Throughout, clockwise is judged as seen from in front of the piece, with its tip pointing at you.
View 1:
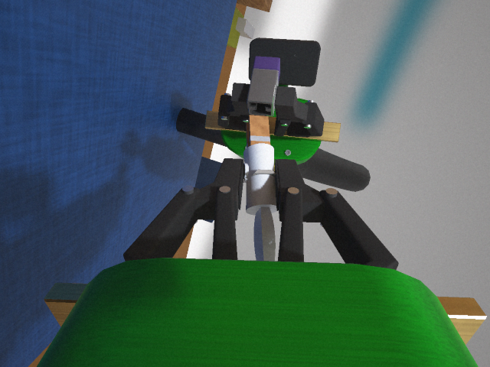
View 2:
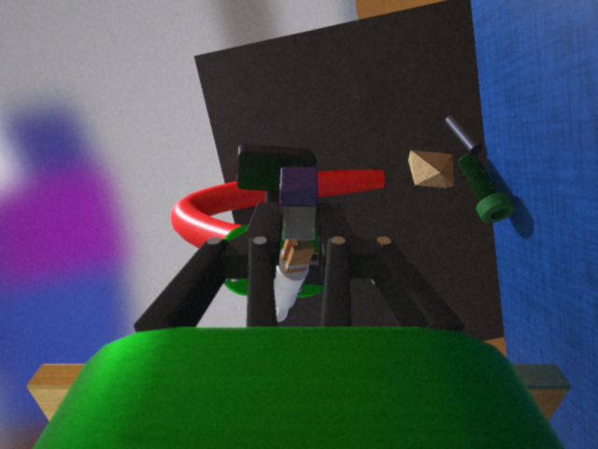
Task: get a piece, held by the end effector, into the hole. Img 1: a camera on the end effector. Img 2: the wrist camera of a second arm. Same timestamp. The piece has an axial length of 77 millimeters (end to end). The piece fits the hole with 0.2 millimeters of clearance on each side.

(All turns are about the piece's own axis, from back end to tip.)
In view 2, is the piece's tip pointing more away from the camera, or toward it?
Toward
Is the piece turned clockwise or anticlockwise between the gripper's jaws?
Anticlockwise
